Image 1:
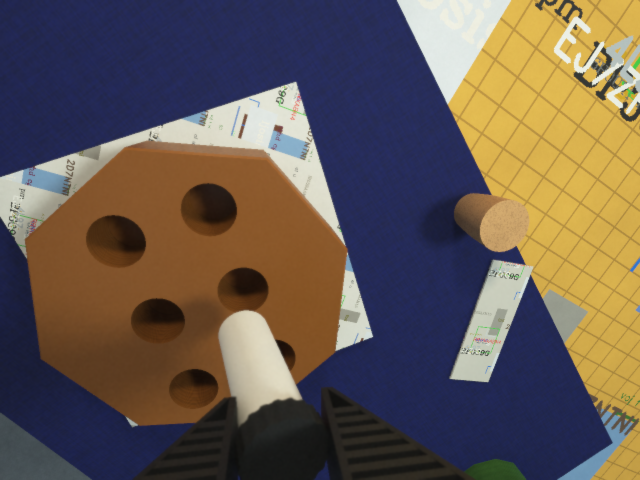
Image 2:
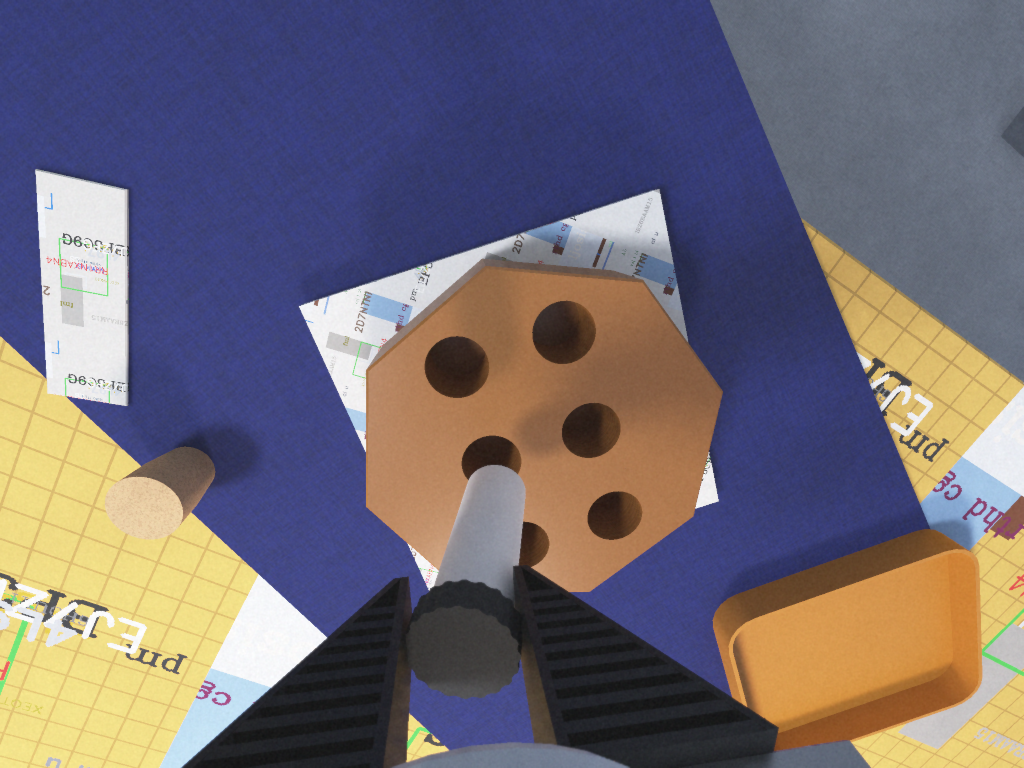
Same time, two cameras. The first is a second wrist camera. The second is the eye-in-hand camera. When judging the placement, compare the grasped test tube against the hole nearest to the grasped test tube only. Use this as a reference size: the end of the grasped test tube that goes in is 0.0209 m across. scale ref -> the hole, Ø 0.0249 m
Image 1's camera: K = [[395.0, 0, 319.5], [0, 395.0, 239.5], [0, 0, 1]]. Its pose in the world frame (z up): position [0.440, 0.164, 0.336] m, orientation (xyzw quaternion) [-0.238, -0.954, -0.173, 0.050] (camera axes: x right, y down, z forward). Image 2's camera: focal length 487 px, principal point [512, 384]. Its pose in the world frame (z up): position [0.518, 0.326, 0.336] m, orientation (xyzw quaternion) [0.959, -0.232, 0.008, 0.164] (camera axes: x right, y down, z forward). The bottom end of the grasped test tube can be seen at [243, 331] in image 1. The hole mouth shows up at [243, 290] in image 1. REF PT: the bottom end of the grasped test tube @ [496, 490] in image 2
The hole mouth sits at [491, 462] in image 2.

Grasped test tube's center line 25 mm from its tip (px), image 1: [254, 365]
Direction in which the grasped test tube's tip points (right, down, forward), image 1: [-0.34, -0.29, 0.89]
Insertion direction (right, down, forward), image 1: [-0.18, -0.31, 0.94]
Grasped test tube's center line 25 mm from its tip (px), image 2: [487, 532]
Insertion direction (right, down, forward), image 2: [-0.09, -0.31, 0.95]
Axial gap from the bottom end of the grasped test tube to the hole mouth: 30.3 mm
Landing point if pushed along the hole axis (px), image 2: [491, 452]
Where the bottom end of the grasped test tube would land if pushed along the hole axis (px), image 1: [243, 300]
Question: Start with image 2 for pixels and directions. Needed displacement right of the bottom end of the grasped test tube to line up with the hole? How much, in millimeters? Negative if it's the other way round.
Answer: -0.6
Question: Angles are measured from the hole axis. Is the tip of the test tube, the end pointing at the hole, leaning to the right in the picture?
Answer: Yes
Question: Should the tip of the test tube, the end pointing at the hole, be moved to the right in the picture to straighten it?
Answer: No
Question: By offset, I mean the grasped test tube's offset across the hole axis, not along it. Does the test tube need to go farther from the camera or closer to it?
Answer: Farther from the camera, by 4.9 mm.
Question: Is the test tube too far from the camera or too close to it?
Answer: Too close to the camera, by 4.9 mm.
